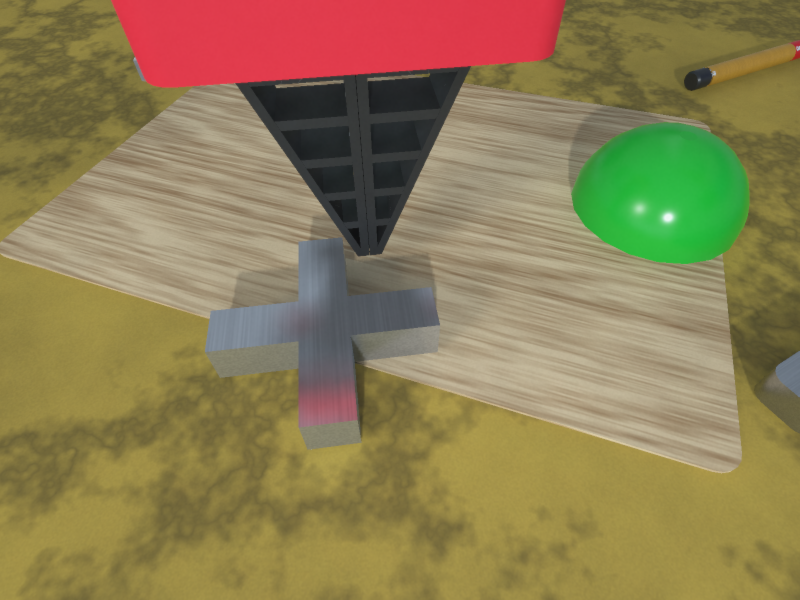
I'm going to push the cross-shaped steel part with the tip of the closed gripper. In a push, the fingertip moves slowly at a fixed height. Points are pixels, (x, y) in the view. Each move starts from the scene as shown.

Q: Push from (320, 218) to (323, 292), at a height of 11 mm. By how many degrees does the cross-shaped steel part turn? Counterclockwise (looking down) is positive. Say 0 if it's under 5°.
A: 0

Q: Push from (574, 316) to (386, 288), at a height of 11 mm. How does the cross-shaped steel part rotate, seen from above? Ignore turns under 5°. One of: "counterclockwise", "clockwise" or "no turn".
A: counterclockwise

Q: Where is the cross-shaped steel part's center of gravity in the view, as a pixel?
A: (326, 331)

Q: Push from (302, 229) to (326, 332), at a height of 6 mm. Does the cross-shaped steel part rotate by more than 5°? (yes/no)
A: no

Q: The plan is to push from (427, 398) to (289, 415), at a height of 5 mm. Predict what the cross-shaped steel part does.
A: It slides, and turns clockwise by about 35° (seen from above).

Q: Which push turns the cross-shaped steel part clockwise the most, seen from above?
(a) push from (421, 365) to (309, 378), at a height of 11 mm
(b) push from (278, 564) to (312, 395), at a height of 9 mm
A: (a)

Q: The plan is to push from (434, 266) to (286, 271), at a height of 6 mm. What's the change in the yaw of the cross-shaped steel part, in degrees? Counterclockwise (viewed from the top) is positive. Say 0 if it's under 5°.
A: 37

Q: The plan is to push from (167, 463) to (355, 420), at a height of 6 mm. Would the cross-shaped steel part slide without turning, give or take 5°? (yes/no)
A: no

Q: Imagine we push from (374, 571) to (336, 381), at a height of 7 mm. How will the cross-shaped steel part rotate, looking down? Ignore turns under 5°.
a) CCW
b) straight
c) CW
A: b

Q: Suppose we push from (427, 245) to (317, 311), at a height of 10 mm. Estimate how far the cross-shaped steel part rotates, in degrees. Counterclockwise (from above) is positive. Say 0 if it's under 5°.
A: 14
